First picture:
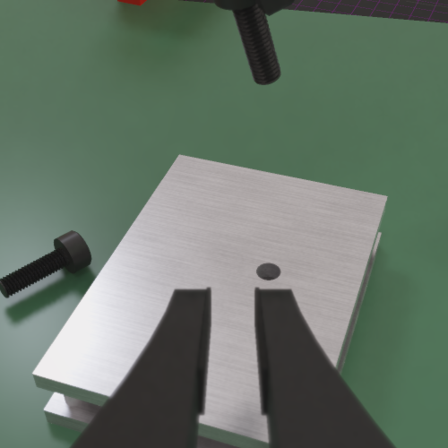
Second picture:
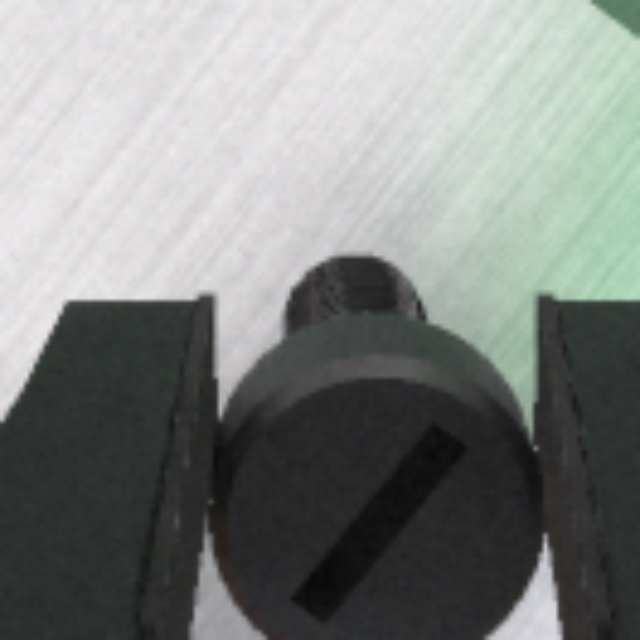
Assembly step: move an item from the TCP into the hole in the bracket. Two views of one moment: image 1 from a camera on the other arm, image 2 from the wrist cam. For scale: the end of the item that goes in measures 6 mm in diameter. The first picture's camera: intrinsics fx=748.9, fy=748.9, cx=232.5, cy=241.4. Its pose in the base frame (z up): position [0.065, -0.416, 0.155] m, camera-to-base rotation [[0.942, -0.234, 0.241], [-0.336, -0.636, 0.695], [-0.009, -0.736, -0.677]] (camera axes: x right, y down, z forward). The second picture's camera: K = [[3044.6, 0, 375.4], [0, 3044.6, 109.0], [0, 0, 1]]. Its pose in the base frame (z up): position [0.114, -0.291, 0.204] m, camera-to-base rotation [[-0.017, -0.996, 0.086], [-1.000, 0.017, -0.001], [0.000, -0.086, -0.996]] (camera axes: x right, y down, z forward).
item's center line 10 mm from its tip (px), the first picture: [255, 36]
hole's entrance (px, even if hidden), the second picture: [359, 307]
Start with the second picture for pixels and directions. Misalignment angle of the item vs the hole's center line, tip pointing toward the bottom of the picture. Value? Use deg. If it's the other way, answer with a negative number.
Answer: -16
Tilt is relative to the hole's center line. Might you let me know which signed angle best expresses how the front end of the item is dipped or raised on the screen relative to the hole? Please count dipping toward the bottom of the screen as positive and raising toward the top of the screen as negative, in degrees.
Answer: -16°
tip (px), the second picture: [354, 319]
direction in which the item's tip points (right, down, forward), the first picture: [0.26, 0.62, 0.74]
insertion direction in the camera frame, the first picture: [0.01, 0.74, 0.68]
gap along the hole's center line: 57.0 mm
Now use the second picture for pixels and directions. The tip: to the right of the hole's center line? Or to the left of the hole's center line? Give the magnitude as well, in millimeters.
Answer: 0.1 mm right
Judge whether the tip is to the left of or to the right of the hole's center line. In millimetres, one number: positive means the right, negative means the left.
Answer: 0.1
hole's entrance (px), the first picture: [268, 271]
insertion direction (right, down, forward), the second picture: [0.00, 0.09, 1.00]
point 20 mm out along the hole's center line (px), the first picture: [270, 212]
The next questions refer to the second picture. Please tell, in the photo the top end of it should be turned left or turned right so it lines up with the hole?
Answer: left
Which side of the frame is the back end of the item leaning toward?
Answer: Right
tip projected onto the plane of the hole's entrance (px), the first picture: [262, 273]
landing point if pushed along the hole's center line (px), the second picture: [361, 335]
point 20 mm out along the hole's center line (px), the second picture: [357, 299]
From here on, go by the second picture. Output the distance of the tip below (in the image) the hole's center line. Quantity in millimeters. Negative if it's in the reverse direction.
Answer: 1.7
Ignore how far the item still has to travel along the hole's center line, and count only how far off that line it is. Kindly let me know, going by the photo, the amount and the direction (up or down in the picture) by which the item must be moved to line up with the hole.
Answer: Up, 1.7 mm
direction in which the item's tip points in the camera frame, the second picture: [-0.04, -0.20, 0.98]
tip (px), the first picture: [267, 76]
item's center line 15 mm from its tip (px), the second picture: [367, 426]
